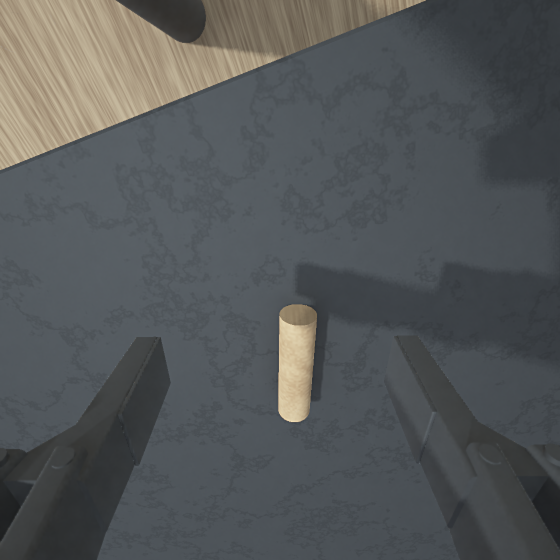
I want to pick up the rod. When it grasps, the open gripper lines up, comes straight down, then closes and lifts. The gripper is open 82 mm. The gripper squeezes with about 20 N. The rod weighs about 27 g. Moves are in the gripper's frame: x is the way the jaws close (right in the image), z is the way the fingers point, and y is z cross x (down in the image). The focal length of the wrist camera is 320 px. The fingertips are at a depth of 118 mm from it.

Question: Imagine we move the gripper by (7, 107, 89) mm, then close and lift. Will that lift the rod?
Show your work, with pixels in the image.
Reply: Open fingertips: (233, 385) and (339, 385)
Their height above the table: 10 mm
Way in: clear.
The fingers overlap it by 15 mm from their tips.
Width at the pads: 26 mm
Once gripped, the pads press on it head-on.
Weight: about 27 g
Center of mass: (295, 365), 23 mm horizontally from the middle of where it's gripped
The pads can hold that.
Answer: Yes.
